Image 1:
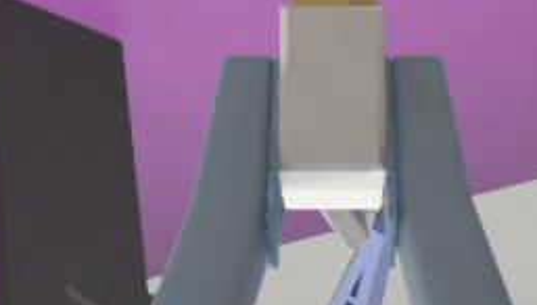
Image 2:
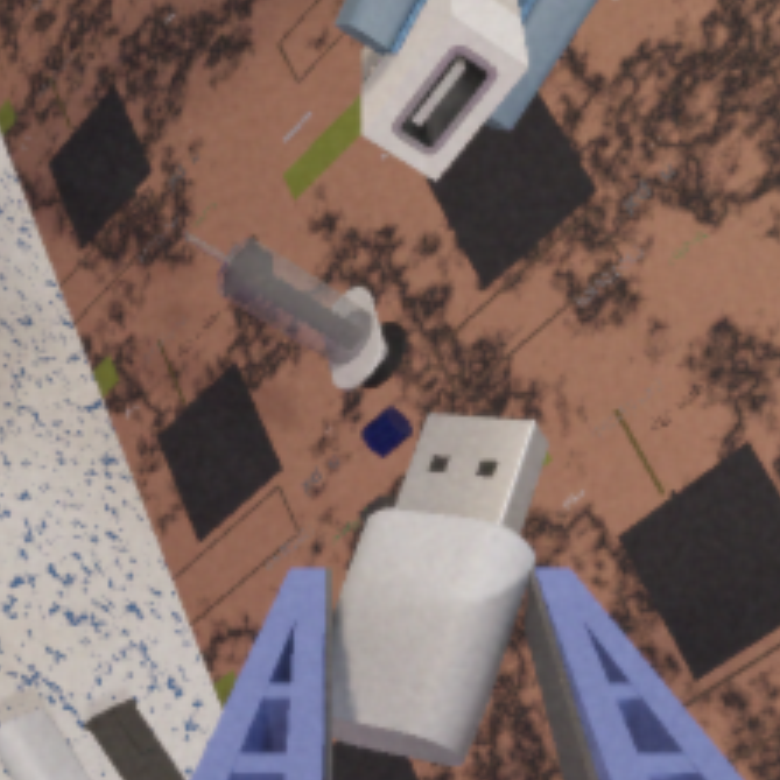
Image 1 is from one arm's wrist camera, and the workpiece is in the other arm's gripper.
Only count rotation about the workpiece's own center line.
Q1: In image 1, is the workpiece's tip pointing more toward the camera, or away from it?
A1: Toward
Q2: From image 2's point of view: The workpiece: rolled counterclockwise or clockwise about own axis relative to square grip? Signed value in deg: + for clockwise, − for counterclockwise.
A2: -28
